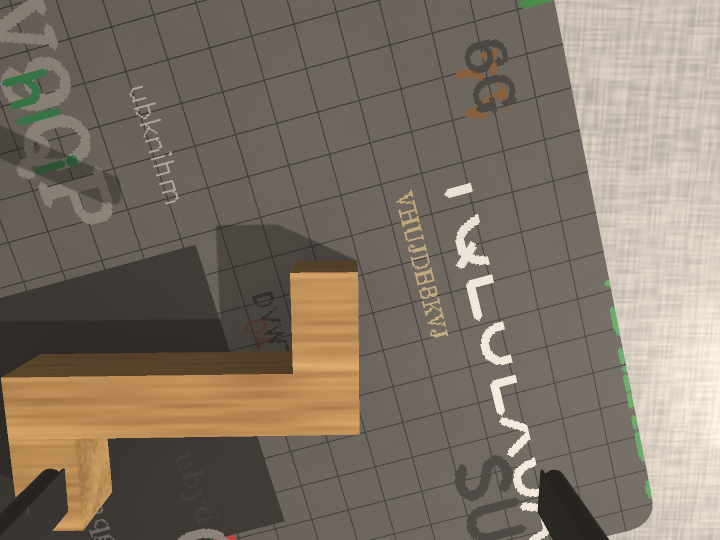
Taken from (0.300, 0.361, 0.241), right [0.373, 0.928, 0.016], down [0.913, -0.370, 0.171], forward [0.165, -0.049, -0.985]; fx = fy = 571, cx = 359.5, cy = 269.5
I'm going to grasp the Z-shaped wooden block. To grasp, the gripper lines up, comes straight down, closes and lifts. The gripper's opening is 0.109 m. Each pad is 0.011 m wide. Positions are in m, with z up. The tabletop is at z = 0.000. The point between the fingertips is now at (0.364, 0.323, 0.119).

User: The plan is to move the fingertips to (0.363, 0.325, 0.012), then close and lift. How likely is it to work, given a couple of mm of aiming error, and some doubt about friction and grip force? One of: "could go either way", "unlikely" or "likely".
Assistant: could go either way

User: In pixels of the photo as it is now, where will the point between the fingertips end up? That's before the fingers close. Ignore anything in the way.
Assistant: (327, 344)

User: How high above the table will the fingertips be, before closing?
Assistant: 0.012 m
